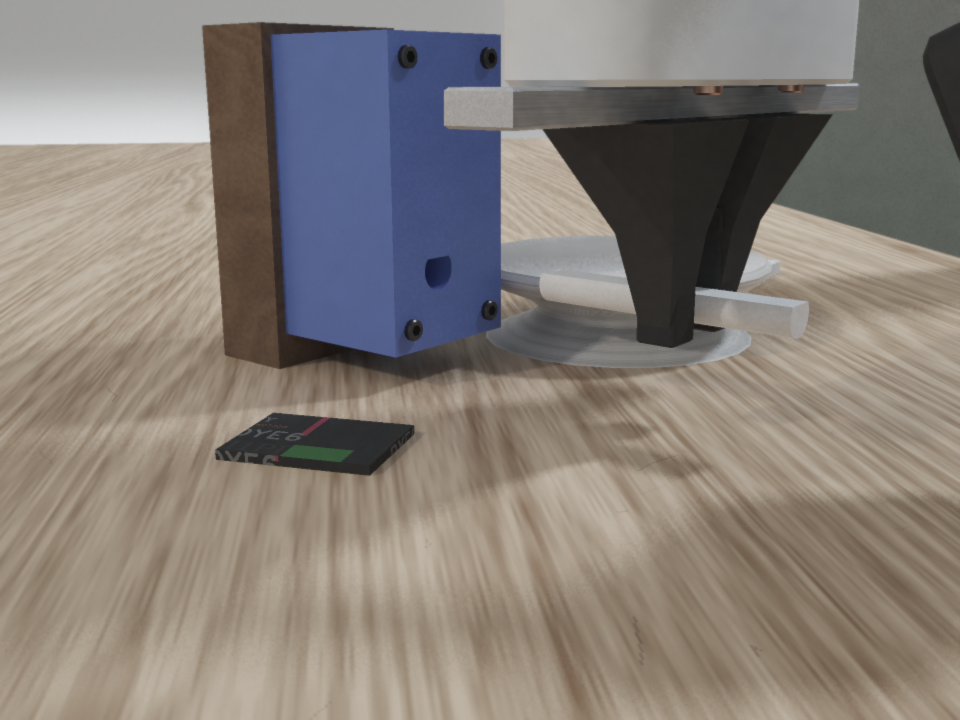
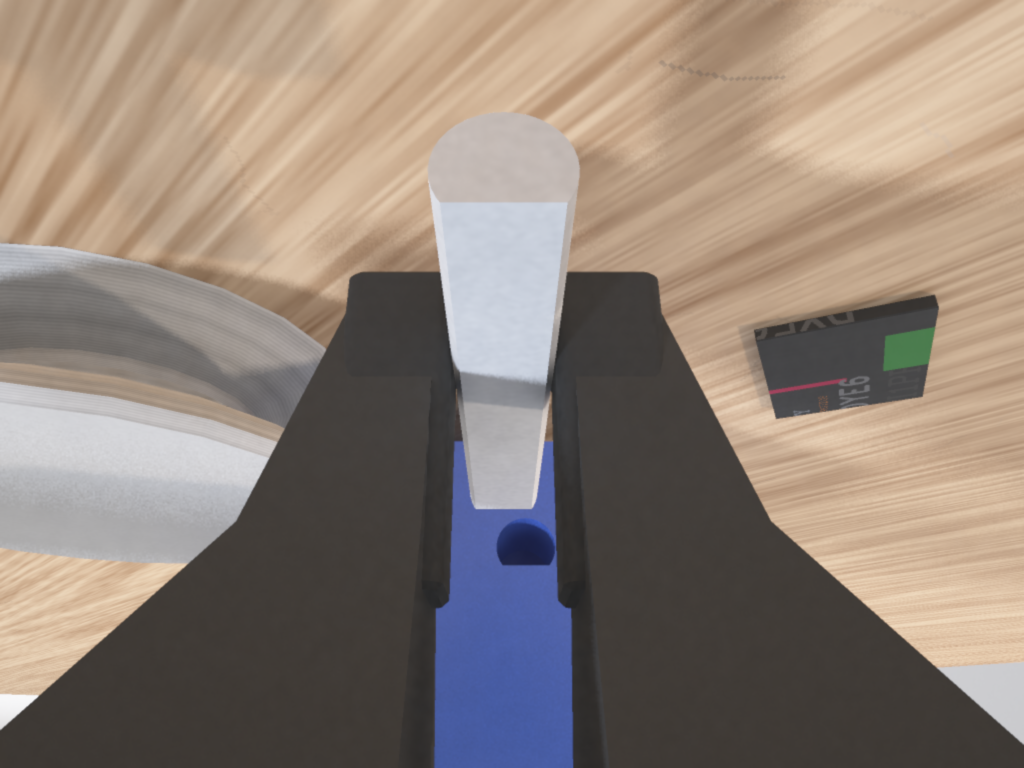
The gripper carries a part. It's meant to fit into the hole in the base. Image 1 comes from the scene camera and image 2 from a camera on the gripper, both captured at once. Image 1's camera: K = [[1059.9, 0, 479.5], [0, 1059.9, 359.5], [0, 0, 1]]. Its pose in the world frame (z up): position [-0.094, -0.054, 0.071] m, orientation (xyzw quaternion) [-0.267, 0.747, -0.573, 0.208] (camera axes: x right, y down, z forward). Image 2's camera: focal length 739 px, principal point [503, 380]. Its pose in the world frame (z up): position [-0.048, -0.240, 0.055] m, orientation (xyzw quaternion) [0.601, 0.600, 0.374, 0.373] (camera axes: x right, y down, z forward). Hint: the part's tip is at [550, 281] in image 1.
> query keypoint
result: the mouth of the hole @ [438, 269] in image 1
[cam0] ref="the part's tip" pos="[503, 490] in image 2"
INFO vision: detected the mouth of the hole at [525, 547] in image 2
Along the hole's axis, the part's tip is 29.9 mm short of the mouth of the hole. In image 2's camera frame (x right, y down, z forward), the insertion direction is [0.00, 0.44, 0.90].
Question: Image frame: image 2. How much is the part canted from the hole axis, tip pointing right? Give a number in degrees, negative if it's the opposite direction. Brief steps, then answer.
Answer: Tip at [503, 490]
50 mm back along its center line: [503, 247]
If it were straight, that would be at [503, 247]
The difference has a component of 0.0 px left
At about 15.77 px/mm, that's 0.0 / 15.77 = 0.0 mm
Its back end leans asin(0.0 / 50) = 0° that way
So: 0
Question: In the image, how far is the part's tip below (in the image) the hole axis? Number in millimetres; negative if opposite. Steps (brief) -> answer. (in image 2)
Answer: Tip at [503, 490], hole at [525, 547]
Gap along the axis ≈ 29.9 mm
Pushed straight in, it lands at [503, 547]
Its miss has a component of 0.9 px down in the image
Scale that way ≈ 6.21 px/mm
Offset = 0.9 / 6.21 = 0.1 mm
So: 0.1
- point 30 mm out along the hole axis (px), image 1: [541, 284]
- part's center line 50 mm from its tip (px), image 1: [763, 311]
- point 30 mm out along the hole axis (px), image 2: [532, 489]
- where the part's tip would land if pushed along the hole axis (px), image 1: [448, 267]
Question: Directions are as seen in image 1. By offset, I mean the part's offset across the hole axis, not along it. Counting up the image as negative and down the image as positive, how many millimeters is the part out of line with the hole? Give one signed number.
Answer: -0.9 mm
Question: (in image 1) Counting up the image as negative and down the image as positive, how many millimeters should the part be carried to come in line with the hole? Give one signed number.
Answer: +0.9 mm
